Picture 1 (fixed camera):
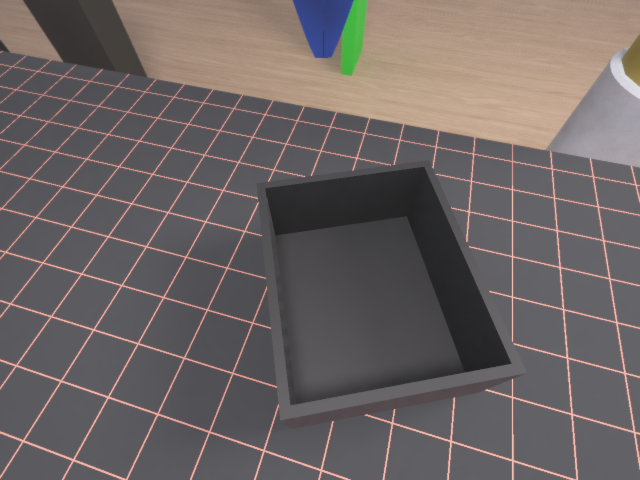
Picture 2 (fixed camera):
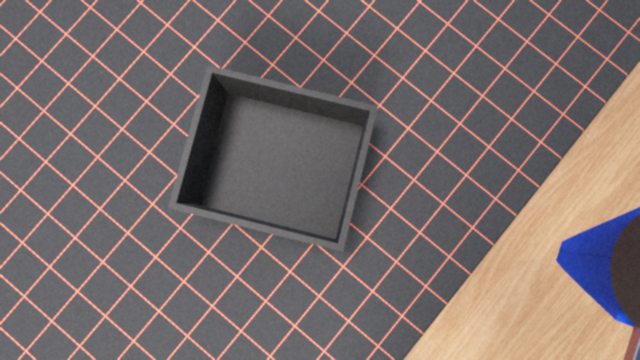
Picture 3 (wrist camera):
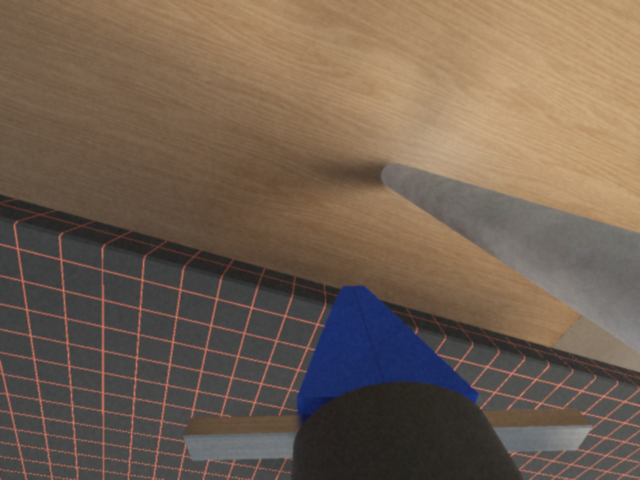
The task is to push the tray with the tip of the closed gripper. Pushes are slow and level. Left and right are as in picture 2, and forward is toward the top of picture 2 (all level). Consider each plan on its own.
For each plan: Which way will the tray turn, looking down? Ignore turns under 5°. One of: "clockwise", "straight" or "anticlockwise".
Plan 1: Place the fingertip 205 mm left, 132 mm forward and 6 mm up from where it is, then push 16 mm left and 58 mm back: anticlockwise
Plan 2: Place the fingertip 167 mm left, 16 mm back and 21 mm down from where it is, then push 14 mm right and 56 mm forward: anticlockwise
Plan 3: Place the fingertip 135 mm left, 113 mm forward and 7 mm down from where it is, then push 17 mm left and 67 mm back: clockwise
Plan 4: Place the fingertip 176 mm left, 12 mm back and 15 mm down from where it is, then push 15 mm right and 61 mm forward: anticlockwise
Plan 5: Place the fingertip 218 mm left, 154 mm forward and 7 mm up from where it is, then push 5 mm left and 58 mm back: anticlockwise
